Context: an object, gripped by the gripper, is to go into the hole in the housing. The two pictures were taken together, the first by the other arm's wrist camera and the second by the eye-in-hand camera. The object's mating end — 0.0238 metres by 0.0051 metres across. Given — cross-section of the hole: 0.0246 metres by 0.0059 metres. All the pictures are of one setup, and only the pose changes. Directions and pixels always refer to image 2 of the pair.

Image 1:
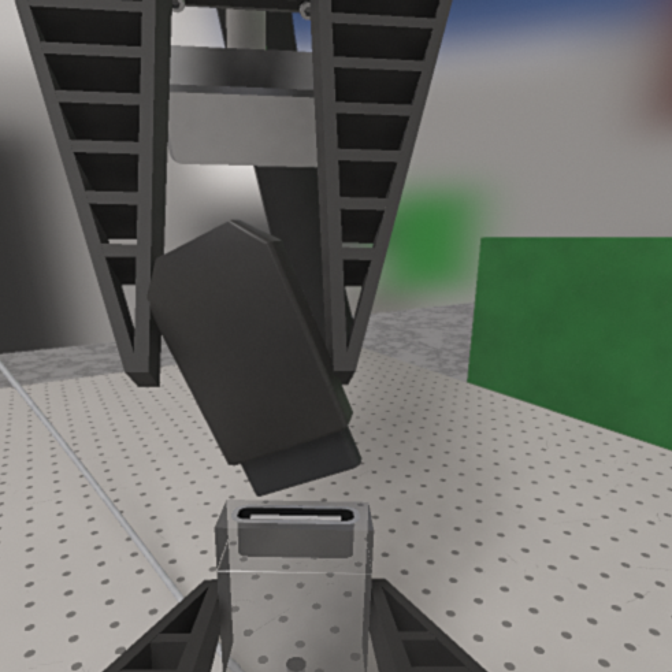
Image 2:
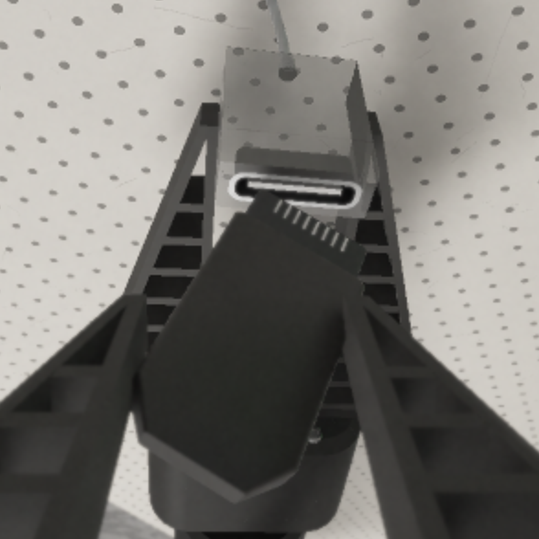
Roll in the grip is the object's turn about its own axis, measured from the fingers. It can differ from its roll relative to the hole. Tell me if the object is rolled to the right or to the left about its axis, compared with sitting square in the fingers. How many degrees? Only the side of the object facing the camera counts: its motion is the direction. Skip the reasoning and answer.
19° right

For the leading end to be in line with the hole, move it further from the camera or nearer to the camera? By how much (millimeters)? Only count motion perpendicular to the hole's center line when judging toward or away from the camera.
0.7 mm nearer

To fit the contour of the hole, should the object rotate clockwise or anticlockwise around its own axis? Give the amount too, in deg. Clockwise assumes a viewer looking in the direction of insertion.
12° anticlockwise

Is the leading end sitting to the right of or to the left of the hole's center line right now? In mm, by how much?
2.5 mm right

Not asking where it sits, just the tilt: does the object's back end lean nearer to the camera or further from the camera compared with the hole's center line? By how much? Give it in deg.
5° nearer

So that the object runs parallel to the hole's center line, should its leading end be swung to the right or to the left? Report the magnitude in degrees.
23° left

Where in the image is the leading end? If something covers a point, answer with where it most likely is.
(310, 224)

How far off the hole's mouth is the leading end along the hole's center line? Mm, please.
8.3 mm

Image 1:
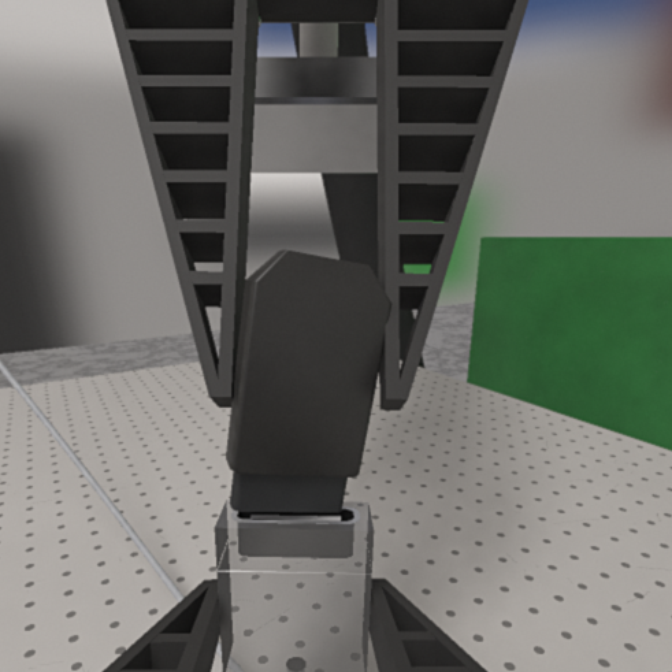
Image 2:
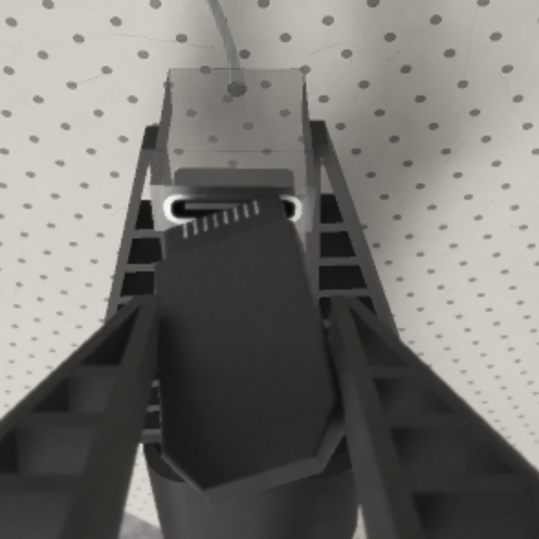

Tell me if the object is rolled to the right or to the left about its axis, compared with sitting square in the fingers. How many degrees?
18° left

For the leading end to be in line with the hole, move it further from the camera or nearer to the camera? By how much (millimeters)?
0.7 mm nearer

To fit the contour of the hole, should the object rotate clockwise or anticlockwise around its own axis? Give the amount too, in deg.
18° clockwise

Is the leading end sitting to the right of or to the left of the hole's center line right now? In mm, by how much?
1.8 mm left

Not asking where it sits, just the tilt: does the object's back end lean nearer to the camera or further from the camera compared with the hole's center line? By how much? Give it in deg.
3° nearer

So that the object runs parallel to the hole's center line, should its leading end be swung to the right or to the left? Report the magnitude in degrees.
8° right

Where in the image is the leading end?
(223, 218)

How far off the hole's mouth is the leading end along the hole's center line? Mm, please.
1.9 mm

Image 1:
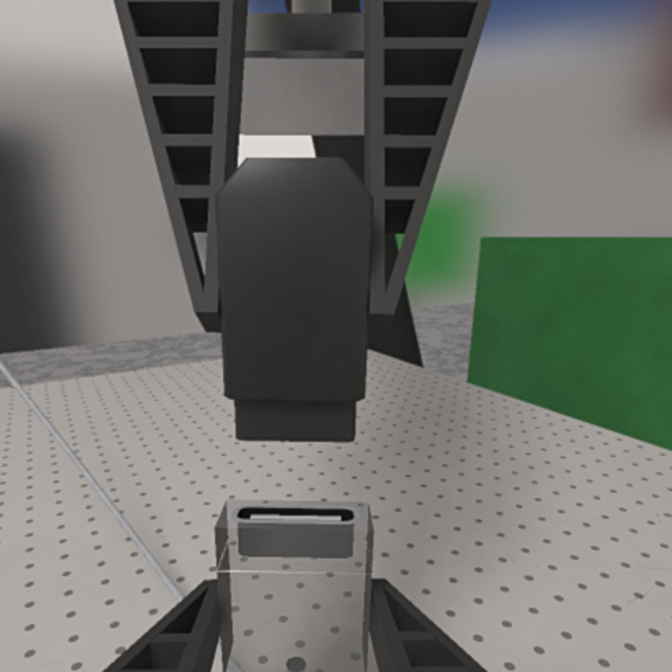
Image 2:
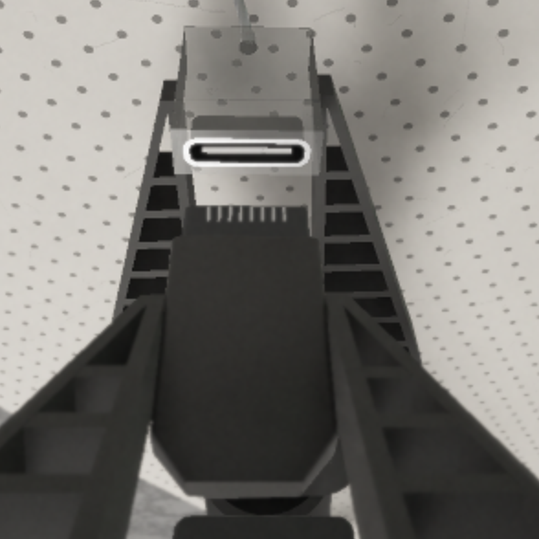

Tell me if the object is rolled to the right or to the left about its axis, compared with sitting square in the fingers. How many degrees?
0°

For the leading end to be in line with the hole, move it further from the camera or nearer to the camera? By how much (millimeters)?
0.0 mm

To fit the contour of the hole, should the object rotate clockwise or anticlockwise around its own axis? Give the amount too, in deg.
0°

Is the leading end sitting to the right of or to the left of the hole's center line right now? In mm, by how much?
0.0 mm

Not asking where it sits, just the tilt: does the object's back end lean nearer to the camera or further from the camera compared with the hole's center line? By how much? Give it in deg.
0°

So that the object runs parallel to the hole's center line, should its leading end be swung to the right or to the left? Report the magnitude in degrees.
0°

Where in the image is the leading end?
(246, 213)

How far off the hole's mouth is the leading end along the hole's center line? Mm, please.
16.9 mm

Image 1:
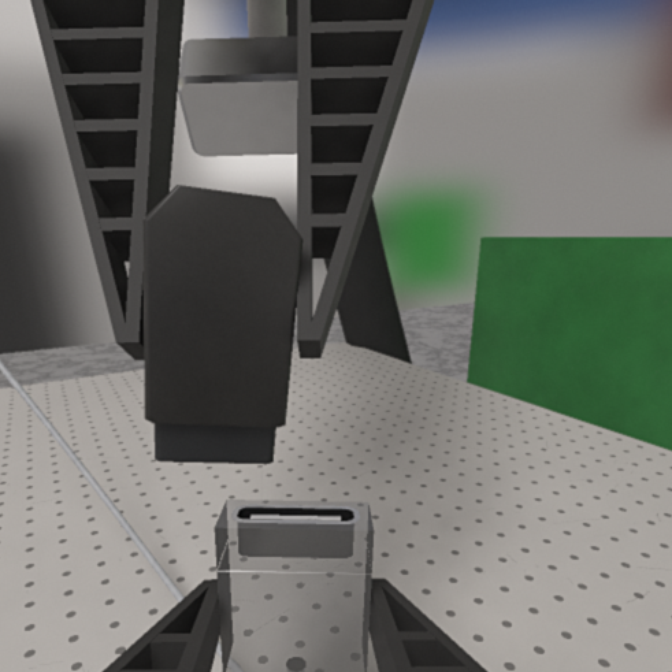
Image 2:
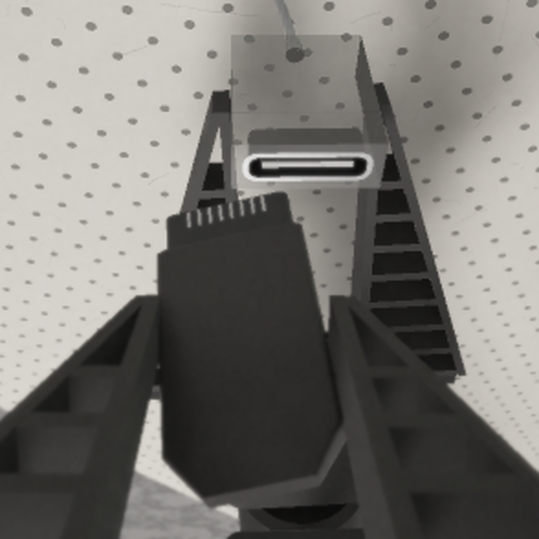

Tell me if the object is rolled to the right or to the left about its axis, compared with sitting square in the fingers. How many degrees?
12° left

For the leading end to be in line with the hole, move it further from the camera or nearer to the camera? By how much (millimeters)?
1.9 mm further

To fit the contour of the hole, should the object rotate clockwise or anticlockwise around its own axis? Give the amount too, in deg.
12° clockwise

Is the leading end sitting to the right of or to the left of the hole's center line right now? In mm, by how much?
16.5 mm left

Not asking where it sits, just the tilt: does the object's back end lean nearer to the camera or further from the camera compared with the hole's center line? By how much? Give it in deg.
3° further

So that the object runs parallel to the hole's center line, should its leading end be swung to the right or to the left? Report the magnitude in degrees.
6° right

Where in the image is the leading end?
(227, 210)

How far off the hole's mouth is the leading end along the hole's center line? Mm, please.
12.0 mm

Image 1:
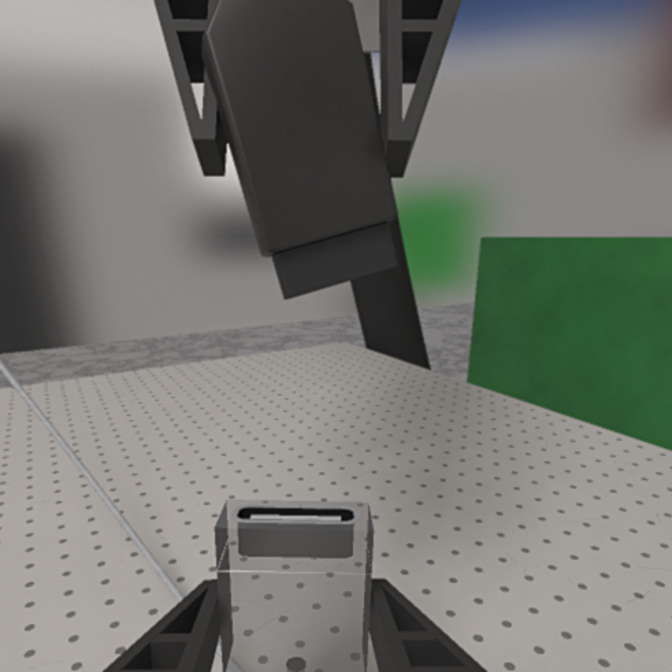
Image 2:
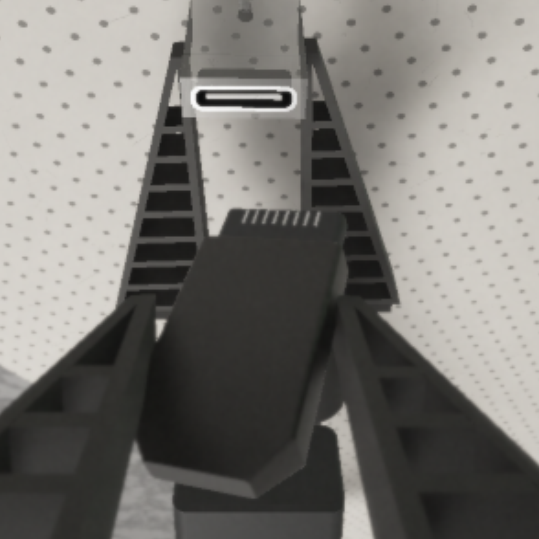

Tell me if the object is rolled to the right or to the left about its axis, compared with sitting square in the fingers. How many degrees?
15° left

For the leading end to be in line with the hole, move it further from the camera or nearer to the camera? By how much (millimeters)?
8.2 mm further

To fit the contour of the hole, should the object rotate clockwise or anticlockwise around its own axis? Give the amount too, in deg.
15° clockwise

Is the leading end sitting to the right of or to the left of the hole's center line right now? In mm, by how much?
9.0 mm right

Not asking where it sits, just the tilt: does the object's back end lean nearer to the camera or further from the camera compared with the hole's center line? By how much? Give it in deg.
1° nearer

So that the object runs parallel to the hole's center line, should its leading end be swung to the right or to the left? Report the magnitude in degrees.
16° left

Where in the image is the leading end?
(286, 218)

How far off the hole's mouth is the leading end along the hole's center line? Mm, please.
46.6 mm

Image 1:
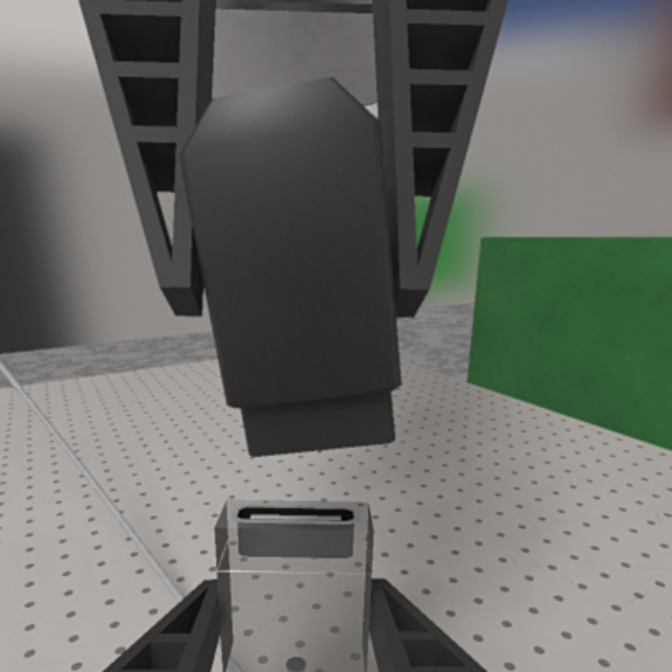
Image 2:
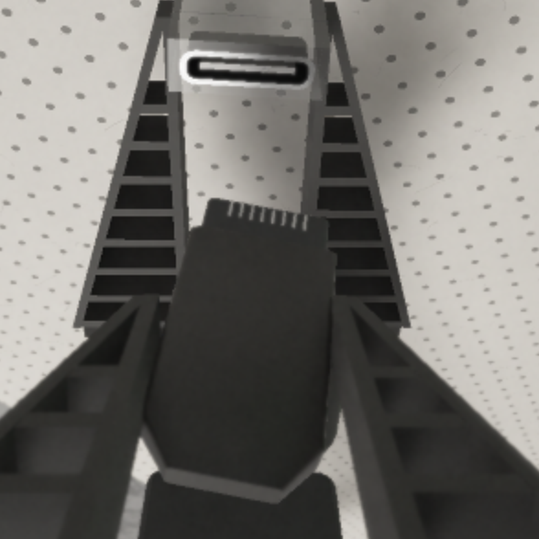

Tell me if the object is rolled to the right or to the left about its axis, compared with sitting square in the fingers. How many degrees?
6° right

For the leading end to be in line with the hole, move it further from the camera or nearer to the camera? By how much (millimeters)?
18.9 mm nearer

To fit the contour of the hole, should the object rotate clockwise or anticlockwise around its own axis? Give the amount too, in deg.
3° anticlockwise

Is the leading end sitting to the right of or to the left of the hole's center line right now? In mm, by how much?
3.7 mm right

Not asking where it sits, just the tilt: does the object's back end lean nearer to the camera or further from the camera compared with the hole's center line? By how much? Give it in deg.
1° nearer

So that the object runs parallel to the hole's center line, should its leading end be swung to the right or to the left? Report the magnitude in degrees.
8° left

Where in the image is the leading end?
(267, 215)

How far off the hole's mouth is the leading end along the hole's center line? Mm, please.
21.8 mm
